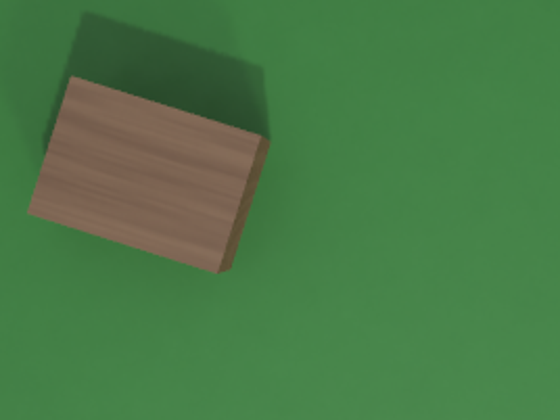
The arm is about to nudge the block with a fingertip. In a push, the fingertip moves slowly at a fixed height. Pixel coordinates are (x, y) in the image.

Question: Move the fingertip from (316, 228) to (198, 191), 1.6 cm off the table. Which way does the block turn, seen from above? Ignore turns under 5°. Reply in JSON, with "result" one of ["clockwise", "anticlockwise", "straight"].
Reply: {"result": "straight"}
